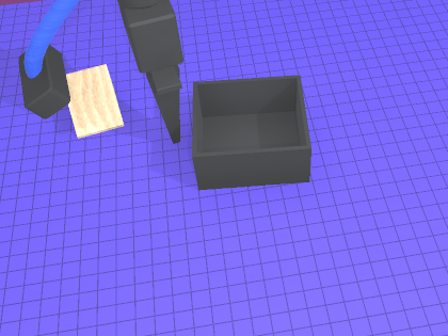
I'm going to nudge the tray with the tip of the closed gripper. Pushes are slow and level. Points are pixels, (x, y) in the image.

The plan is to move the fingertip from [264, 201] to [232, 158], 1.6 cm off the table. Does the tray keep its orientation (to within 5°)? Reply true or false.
false
